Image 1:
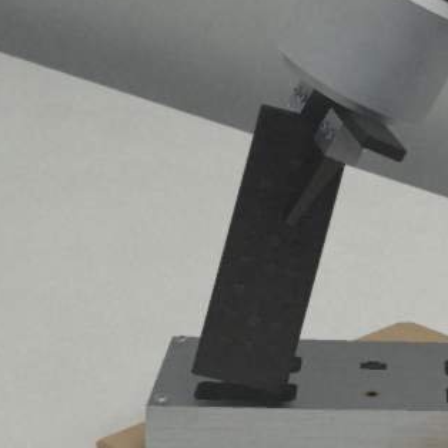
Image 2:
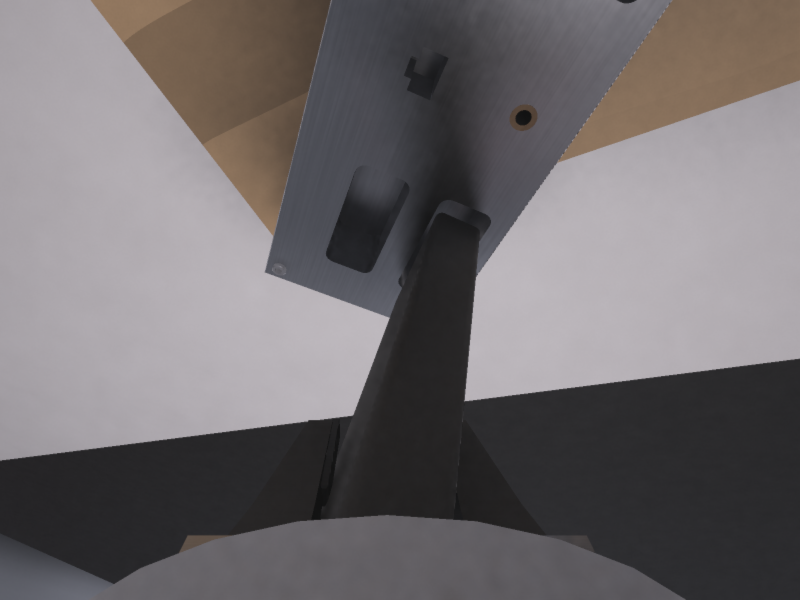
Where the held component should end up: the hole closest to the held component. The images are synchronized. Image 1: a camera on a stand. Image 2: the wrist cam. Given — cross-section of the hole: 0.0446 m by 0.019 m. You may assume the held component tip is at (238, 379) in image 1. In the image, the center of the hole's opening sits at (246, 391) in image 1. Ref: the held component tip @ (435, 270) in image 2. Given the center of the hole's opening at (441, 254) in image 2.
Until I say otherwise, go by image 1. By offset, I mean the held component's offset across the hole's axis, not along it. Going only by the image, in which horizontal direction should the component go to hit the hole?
Rightward
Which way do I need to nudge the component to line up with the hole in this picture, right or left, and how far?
Right, 3.3 mm
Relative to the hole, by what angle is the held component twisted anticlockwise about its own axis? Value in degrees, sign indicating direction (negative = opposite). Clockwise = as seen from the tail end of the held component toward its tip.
1.8
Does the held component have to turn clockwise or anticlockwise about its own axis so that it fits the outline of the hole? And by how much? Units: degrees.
Clockwise, 1.8 degrees
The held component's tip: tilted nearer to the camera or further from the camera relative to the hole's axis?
Nearer
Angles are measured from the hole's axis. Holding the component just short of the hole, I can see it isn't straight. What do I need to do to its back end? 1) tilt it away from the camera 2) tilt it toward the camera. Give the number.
2
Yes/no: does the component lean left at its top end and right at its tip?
no
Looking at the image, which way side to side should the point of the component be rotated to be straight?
Right
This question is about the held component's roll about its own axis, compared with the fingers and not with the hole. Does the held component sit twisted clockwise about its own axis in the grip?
Yes
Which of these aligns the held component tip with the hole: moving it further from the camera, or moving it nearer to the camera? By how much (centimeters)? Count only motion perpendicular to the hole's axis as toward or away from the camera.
Nearer, 0.07 cm
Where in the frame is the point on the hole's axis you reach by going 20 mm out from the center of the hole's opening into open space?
(247, 349)
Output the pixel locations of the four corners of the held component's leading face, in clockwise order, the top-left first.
(193, 363), (285, 384), (284, 395), (190, 373)
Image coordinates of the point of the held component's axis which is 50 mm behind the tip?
(267, 270)
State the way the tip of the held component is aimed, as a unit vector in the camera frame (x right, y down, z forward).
[-0.26, 0.97, 0.03]
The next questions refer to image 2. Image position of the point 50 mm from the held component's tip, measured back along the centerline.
(414, 349)
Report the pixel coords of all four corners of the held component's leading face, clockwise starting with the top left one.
(438, 210), (482, 229), (432, 322), (393, 305)
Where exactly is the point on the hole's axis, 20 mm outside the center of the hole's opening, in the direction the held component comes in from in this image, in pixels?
(437, 291)
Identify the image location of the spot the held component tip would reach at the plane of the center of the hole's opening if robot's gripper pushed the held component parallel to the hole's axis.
(436, 260)
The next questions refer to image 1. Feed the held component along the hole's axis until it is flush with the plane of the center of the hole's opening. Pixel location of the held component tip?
(238, 390)
